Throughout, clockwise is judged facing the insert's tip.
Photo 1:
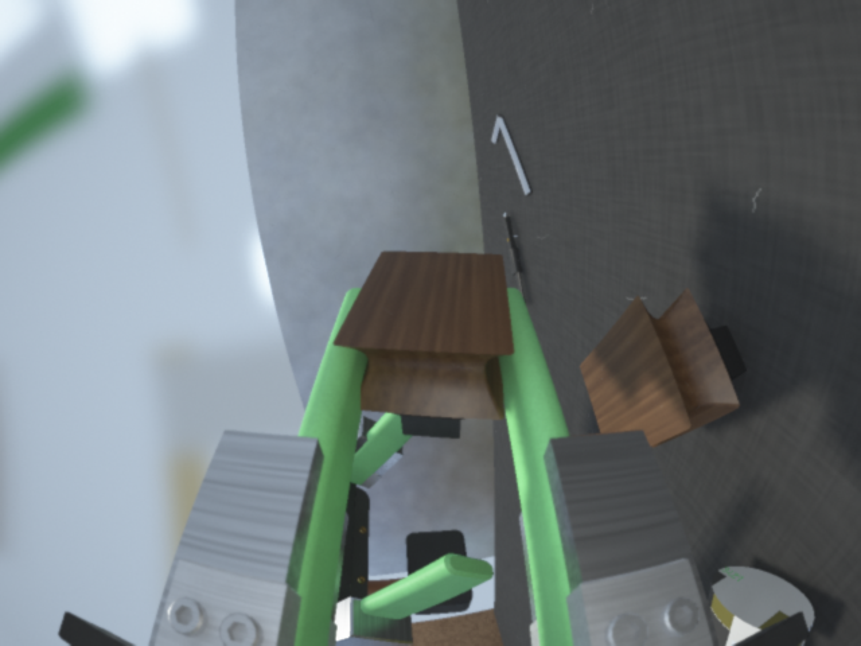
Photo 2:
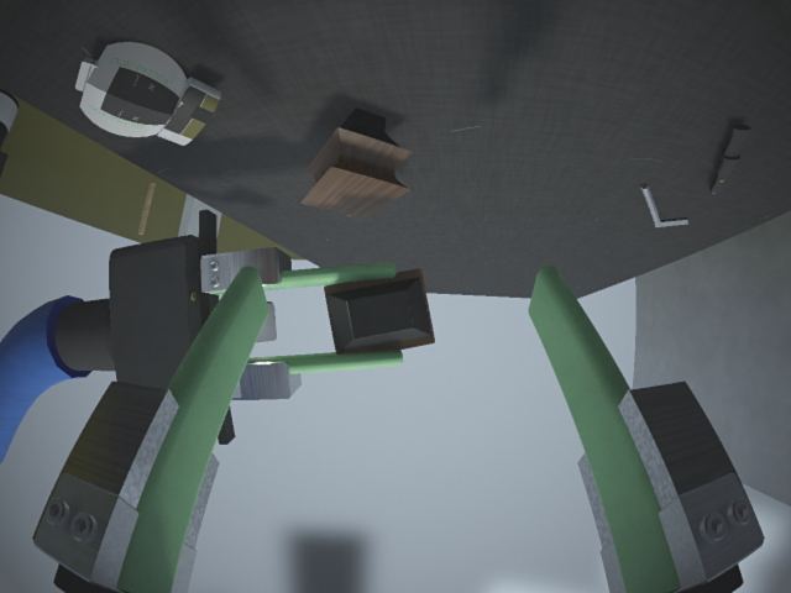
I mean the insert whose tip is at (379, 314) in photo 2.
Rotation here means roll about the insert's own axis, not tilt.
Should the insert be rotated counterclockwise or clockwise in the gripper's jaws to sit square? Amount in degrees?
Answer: Clockwise, 5.9°
